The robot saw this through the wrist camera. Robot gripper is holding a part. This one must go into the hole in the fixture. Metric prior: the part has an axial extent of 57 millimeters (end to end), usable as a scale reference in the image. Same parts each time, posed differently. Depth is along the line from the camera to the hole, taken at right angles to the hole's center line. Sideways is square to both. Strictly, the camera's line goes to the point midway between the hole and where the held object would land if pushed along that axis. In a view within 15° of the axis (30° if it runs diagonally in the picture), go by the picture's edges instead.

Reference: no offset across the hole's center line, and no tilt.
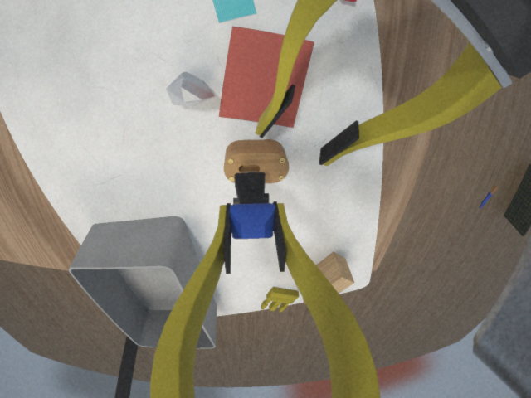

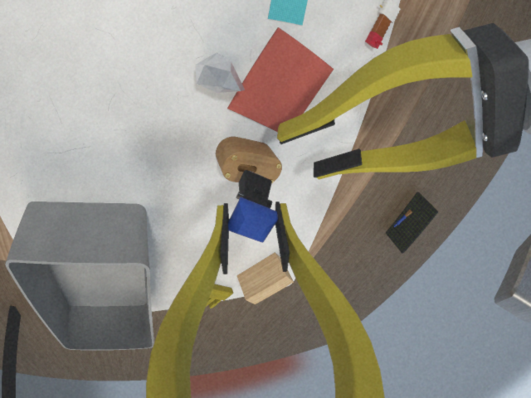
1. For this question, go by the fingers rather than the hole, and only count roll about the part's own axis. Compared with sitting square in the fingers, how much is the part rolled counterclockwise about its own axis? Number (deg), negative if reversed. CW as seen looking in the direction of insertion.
-24.3
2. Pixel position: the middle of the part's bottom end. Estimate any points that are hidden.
[255, 176]
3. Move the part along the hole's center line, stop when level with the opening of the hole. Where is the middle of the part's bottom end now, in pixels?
[251, 169]

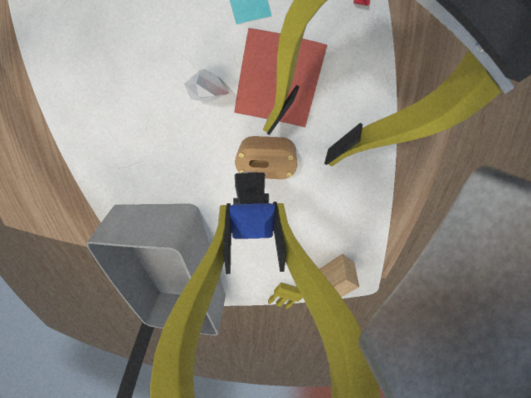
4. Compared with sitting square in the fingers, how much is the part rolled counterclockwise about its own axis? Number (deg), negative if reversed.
0.0
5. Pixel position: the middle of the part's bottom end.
[249, 174]
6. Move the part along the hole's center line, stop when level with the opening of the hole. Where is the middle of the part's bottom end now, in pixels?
[252, 162]
